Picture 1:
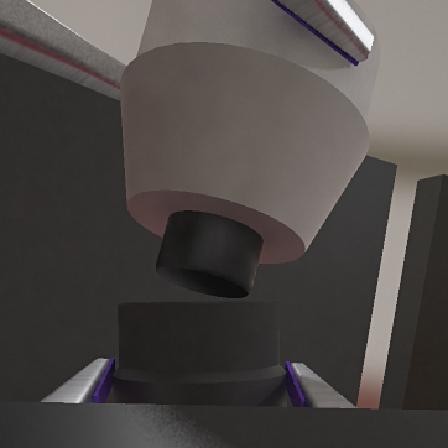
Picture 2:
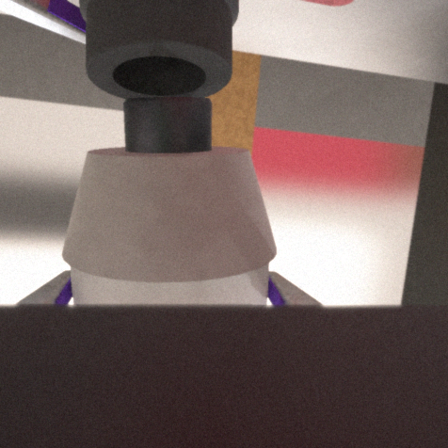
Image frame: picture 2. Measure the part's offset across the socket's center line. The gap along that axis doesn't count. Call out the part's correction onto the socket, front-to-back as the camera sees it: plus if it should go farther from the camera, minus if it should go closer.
-2.1 mm
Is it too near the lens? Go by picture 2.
No
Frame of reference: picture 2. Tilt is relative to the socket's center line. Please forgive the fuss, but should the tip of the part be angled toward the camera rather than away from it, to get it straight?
No
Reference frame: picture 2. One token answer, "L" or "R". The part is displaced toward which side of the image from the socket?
R
